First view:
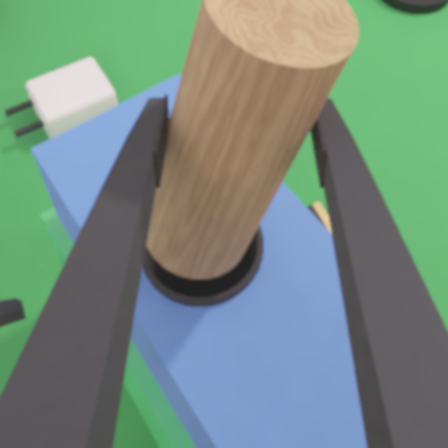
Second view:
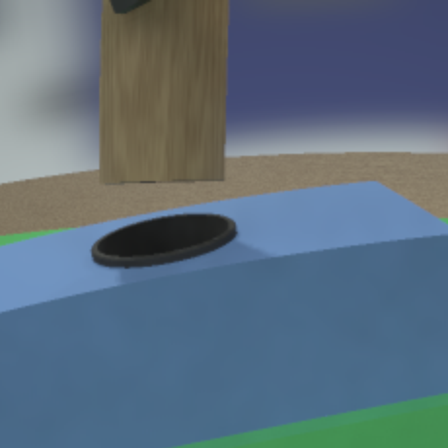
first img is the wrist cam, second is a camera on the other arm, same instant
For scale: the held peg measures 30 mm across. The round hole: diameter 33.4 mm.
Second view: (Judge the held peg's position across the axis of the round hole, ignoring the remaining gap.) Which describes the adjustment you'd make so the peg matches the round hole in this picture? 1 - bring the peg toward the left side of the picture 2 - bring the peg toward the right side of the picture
1
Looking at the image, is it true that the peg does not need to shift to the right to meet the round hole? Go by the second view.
Yes
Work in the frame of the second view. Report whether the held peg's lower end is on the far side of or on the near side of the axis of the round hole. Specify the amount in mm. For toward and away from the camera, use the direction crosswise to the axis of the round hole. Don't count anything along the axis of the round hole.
2.5 mm to the near side
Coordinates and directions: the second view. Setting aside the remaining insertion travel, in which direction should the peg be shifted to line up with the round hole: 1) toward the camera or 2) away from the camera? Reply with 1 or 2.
2
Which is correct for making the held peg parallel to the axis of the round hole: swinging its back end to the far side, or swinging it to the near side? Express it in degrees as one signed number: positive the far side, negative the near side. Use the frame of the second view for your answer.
-11.7
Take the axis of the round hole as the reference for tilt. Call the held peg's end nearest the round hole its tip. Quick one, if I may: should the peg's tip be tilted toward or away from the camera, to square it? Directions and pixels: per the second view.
Away
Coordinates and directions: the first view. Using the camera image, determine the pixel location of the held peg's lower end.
(196, 227)
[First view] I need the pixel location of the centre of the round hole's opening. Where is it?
(202, 242)
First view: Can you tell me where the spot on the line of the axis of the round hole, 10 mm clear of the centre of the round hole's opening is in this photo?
(200, 224)
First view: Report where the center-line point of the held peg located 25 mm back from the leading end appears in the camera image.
(216, 176)
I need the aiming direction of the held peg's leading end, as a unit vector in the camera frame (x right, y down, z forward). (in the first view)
[-0.25, 0.69, 0.68]
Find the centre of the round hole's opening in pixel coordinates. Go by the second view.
(162, 233)
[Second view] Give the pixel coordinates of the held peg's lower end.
(162, 181)
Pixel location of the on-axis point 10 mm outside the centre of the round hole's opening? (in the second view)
(156, 195)
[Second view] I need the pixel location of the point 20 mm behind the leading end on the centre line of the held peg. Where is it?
(162, 100)
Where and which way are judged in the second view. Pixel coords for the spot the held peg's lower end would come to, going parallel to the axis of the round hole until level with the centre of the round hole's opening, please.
(170, 234)
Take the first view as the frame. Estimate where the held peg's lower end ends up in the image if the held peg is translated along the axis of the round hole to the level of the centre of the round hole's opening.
(198, 251)
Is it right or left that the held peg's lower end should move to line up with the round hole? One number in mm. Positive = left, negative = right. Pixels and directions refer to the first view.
-1.3
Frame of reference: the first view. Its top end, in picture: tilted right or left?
right
